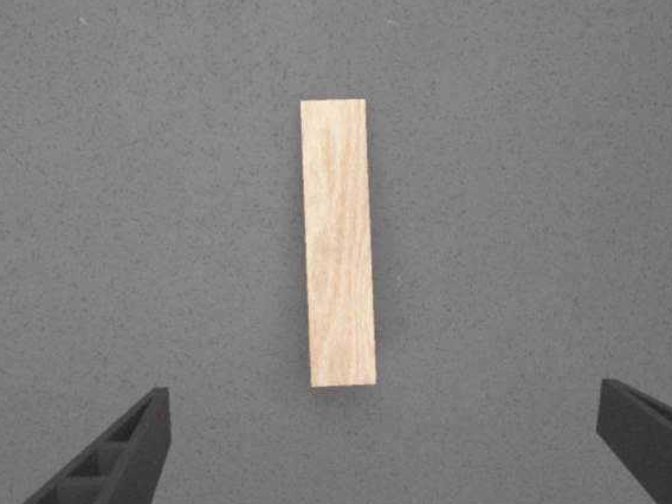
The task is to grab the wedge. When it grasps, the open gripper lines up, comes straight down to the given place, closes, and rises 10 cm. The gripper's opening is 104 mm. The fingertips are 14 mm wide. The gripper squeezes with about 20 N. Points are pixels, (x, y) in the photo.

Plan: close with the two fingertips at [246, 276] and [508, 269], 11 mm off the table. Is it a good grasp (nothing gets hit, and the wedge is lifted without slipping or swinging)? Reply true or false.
true
